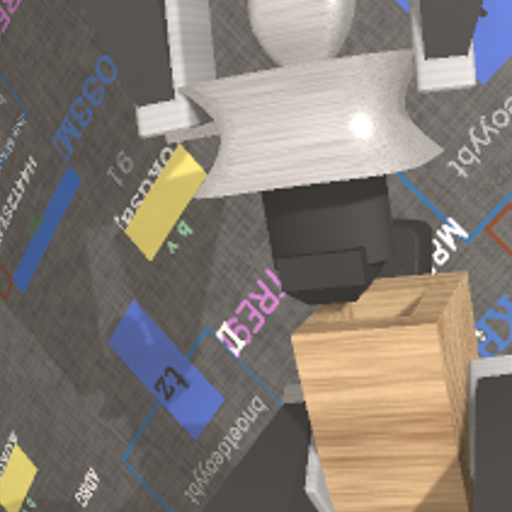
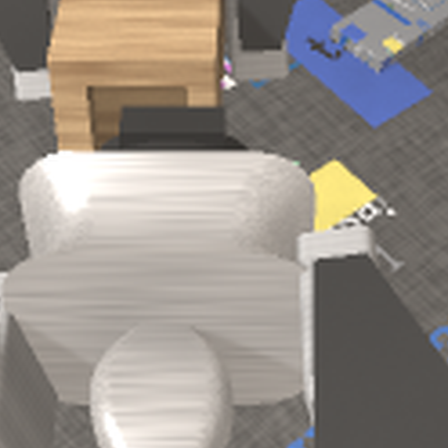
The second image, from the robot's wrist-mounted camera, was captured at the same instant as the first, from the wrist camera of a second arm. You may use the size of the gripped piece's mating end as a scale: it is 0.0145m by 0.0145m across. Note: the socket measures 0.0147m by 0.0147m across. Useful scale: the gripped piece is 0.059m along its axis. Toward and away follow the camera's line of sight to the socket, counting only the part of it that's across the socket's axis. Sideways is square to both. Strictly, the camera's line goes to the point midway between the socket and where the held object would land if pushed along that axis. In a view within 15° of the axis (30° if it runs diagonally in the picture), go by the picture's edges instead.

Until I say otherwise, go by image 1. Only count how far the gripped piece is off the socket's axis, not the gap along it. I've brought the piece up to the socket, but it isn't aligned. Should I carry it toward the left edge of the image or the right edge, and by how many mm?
The right edge, 6 mm
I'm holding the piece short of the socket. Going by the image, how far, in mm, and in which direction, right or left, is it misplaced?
6 mm, left
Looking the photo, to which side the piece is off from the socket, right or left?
Left
